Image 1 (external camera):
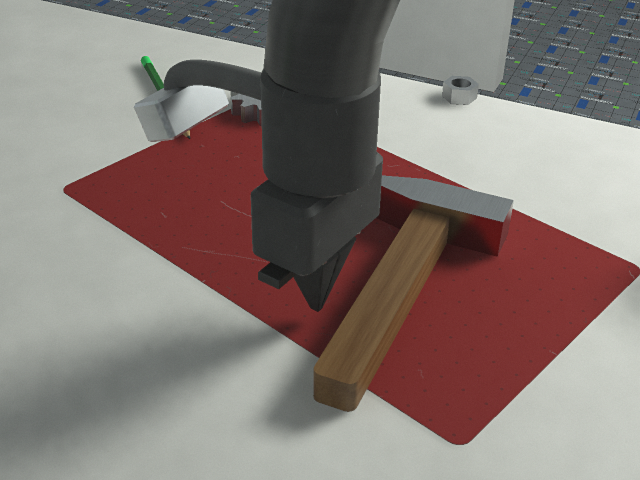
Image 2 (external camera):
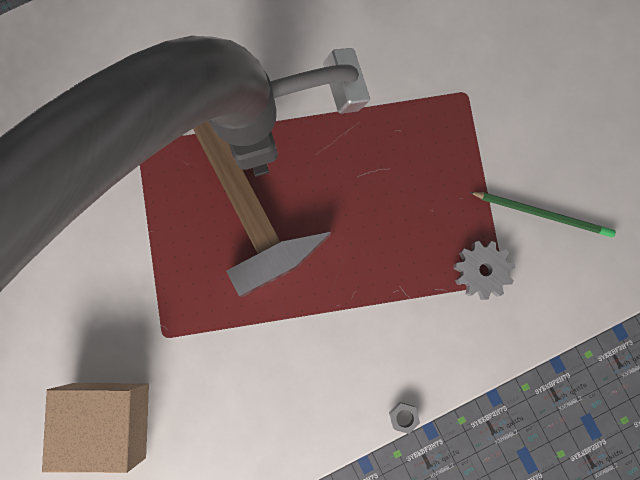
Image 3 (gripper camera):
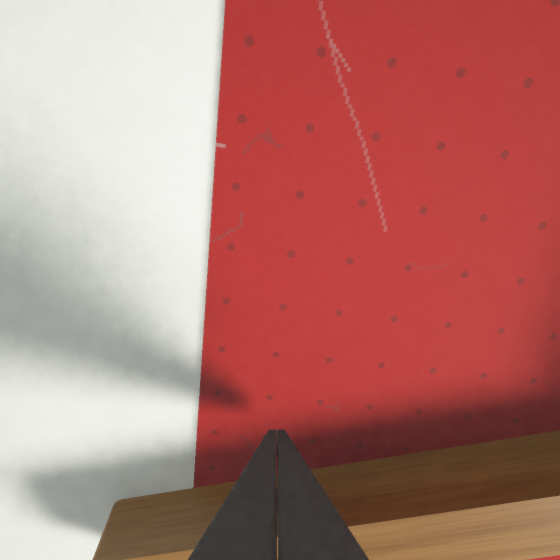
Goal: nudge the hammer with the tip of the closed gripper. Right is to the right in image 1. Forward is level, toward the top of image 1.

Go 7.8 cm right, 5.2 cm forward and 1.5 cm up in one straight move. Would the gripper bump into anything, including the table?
Yes
